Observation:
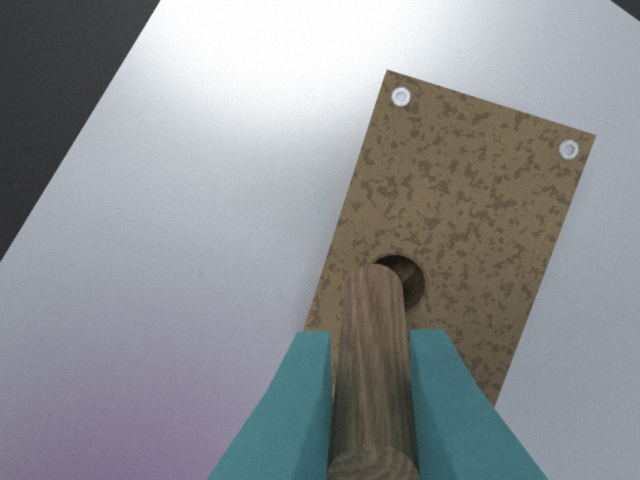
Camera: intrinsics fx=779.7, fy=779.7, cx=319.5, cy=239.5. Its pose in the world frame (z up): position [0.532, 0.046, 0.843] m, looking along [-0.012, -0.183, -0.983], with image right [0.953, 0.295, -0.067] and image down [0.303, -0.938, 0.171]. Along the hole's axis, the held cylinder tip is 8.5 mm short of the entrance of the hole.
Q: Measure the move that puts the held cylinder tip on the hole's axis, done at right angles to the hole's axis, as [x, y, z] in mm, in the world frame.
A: [5.4, 1.3, 0.0]

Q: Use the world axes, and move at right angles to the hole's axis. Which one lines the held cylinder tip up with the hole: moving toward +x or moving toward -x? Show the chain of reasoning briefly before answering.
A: Move to the right ≈ 5.6 mm, along [0.96, 0.30, 0.00]
Move toward the bottom of the picture ≈ 0.4 mm, along [0.30, -0.96, 0.00]
x: 5.6 × 0.96 + 0.4 × 0.3 = 5.5 mm
Answer: +x

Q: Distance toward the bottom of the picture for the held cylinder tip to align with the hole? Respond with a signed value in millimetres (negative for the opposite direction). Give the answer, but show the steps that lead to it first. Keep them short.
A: Tip at (373, 291), hole at (394, 285)
Gap along the axis ≈ 8.5 mm
Pushed straight in, it lands at (373, 283)
Its miss has a component of 1.5 px toward the top of the picture
Scale that way ≈ 3.69 px/mm
Offset = 1.5 / 3.69 = 0.4 mm
Answer: 0.4

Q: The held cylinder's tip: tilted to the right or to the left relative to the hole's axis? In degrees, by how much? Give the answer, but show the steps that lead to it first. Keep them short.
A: Tip at (373, 291)
50 mm back along its center line: (373, 386)
If it were straight, that would be at (373, 352)
The difference has a component of 0.2 px to the left
At about 5.23 px/mm, that's 0.2 / 5.23 = 0.0 mm
Its back end leans asin(0.0 / 50) = 0° that way
Answer: 0°

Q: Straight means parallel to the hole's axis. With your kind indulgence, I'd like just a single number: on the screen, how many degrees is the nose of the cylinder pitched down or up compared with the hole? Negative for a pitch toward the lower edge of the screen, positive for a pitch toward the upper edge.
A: +8°

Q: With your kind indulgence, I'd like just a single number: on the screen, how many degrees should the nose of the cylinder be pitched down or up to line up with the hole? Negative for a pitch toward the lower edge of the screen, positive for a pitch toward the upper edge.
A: -8°

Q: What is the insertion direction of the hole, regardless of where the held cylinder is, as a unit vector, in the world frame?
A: [0.00, 0.00, -1.00]

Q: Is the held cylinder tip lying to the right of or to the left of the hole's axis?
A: Left

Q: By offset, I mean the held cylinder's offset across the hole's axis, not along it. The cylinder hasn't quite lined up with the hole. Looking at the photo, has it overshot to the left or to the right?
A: It has overshot to the left.

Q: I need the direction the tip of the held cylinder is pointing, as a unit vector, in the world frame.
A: [-0.04, 0.13, -0.99]
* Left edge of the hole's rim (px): (364, 284)
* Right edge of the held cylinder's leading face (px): (402, 291)
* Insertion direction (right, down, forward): [0.07, -0.17, 0.98]
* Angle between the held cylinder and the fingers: 8°
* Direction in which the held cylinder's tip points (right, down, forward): [0.07, -0.30, 0.95]
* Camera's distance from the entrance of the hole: 20.7 cm
